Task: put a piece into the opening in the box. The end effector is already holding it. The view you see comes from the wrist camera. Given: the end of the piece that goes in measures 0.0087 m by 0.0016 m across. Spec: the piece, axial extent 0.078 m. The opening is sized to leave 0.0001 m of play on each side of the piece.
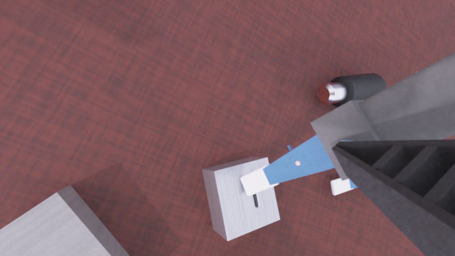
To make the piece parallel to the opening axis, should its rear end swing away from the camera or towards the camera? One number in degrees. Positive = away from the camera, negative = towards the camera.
-10
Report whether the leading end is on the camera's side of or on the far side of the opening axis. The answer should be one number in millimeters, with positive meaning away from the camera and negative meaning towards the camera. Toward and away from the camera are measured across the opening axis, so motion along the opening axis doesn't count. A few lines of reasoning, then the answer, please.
Leading end at (244, 186), opening at (255, 197)
Gap along the axis ≈ 1.5 mm
Pushed straight in, it lands at (243, 186)
Its miss has a component of 14.7 px towards the camera
Scale that way ≈ 1.96 px/mm
Offset = 14.7 / 1.96 = 7.5 mm
Answer: -7.5
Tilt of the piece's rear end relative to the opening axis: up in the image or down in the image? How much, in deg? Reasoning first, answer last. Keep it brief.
Leading end at (244, 186)
50 mm back along its center line: (357, 136)
If it were straight, that would be at (344, 211)
The difference has a component of 81.7 px up in the image
At about 3.68 px/mm, that's 81.7 / 3.68 = 22.2 mm
Its rear end leans asin(22.2 / 50) = 26° that way, so its leading end points down in the image
Answer: 26° up
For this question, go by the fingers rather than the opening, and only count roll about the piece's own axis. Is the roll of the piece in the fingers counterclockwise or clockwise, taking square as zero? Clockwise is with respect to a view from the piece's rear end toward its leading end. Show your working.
Across its leading end, its midline runs from (241, 177) to (248, 195)
Square in the fingers, that would run from (239, 178) to (250, 194)
So it's rolled about 17° clockwise
Answer: clockwise
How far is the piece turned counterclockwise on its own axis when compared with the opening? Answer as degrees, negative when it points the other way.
3
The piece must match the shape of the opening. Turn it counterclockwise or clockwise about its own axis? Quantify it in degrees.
3° clockwise
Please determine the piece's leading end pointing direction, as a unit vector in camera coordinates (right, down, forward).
[-0.62, 0.46, 0.64]
